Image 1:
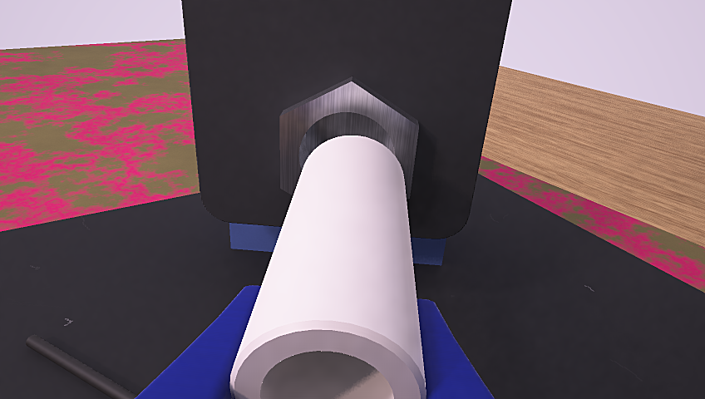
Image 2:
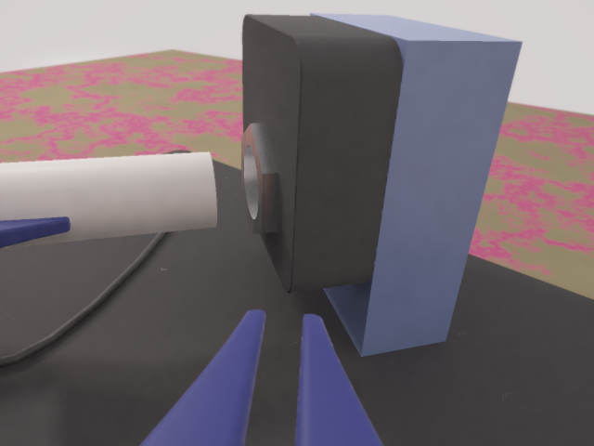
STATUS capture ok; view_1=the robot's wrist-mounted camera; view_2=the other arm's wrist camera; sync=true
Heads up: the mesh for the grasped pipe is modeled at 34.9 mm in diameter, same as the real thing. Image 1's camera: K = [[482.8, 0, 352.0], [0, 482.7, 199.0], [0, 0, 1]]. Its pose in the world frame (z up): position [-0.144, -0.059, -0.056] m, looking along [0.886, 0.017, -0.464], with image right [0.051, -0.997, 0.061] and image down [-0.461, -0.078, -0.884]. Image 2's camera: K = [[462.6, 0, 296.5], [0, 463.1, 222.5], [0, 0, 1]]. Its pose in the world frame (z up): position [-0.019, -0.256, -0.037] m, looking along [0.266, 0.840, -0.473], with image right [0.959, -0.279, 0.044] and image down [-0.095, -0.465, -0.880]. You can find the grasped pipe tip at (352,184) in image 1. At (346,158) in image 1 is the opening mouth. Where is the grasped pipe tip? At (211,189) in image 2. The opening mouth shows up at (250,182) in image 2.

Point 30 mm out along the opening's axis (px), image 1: (341,195)

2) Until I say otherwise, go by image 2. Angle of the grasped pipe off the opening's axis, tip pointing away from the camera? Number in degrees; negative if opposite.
0
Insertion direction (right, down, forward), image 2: [0.96, -0.10, 0.27]
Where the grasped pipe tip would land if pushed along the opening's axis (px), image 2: (251,186)
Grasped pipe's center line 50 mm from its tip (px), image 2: (96,198)

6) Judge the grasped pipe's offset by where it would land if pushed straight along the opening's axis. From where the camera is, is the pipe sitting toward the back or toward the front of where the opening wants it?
front

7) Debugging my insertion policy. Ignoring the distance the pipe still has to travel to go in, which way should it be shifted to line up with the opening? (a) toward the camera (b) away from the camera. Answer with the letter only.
b
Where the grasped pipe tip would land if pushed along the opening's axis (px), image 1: (355,162)
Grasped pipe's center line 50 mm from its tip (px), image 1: (342,272)
